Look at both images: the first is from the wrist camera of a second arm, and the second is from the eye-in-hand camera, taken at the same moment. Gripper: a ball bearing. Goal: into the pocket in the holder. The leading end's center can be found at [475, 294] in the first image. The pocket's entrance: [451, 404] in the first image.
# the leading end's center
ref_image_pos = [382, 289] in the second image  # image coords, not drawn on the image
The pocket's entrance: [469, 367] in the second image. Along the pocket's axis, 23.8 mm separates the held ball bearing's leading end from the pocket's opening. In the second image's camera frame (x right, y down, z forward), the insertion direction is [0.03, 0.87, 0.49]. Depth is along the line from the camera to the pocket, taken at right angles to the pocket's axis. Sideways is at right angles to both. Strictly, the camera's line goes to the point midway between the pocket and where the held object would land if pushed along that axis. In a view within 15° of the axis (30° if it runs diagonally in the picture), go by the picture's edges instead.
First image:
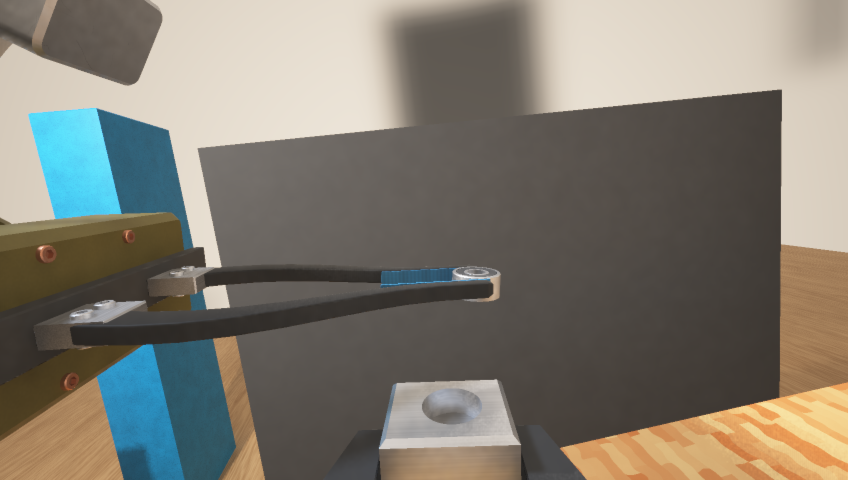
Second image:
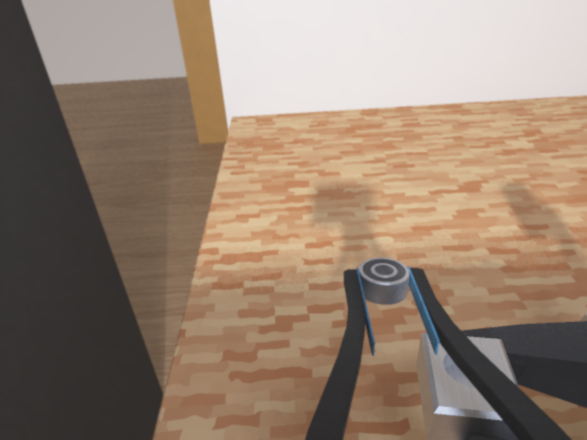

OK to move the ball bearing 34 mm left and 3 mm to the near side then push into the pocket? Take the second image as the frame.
No. That move goes the wrong way. Tilt the ball bearing's rear end 3° to the near side, pivoting on its leading end. Move the ball bearing 34 mm right and 3 mm to the near side. Then slide it straight in.

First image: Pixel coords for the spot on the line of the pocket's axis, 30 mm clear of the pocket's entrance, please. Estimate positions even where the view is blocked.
[448, 309]

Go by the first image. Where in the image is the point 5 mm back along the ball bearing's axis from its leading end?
[476, 281]

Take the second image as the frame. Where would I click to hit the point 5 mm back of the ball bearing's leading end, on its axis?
[383, 278]

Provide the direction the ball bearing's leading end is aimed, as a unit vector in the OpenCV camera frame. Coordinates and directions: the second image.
[0.02, 0.90, 0.44]

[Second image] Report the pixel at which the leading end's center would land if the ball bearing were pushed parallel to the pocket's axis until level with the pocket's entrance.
[377, 337]

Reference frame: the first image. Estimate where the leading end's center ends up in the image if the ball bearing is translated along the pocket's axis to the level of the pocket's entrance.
[477, 353]

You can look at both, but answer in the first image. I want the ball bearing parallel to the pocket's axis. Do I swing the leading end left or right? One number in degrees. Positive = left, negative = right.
-4

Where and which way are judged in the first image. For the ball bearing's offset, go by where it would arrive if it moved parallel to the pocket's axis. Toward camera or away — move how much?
33 mm toward the camera.

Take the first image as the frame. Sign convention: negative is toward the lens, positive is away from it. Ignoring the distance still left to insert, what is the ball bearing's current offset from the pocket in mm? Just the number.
33

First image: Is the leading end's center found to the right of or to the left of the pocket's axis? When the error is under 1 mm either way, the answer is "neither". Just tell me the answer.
Right
